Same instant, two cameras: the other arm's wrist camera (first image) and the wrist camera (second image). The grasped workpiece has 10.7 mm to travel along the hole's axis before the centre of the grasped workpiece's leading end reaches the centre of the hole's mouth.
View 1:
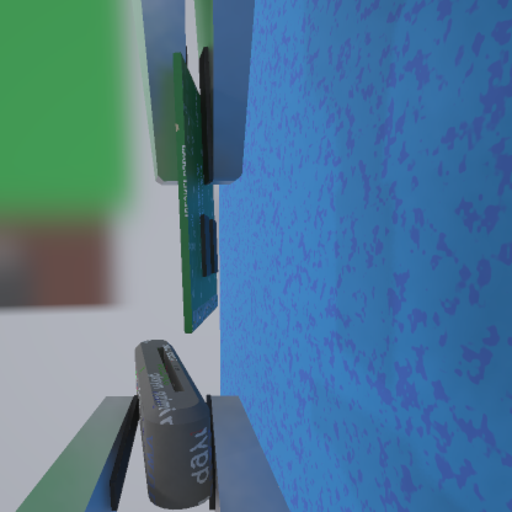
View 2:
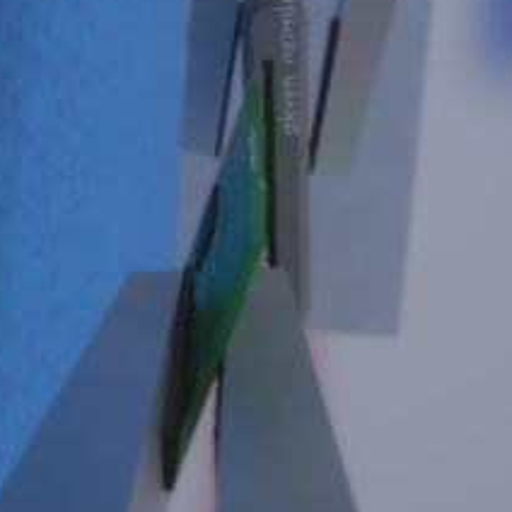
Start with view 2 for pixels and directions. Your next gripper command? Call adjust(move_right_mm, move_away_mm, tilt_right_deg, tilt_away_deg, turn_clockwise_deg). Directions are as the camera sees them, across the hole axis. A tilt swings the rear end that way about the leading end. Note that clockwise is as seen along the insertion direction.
adjust(9.1, 0.5, 0, 0, -20)

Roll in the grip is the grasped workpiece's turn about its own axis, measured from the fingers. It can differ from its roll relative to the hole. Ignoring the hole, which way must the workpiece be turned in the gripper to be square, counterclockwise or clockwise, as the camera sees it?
It must be turned counterclockwise in the gripper.

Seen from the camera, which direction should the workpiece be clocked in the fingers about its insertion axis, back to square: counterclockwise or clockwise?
counterclockwise
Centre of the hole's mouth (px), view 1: (167,365)
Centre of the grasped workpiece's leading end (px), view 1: (204,317)
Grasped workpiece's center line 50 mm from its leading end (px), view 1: (195,103)
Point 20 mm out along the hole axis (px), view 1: (164,280)
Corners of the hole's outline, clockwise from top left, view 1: (156,347), (163,347), (184,391), (174,392)
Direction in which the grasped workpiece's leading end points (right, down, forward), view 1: [0.04, 1.00, 0.04]
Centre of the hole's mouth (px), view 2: (270,168)
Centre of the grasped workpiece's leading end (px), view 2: (216,190)
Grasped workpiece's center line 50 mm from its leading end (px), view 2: (196,394)
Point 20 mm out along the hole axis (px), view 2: (273,220)
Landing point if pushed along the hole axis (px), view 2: (218,164)
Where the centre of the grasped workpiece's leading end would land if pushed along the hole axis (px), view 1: (206,362)
